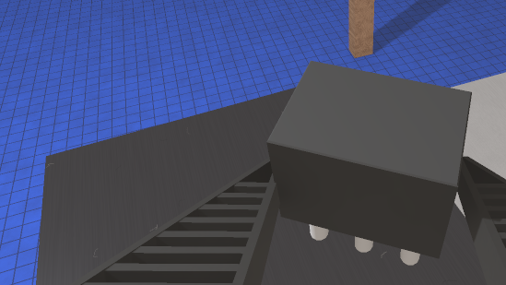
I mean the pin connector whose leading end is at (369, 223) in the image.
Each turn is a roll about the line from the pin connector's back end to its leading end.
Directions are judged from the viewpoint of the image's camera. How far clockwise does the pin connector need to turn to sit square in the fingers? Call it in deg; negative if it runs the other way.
-16
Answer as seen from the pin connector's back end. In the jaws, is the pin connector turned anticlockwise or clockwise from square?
clockwise
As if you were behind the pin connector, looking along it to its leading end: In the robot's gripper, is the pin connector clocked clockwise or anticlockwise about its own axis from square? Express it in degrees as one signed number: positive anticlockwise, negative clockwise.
-16
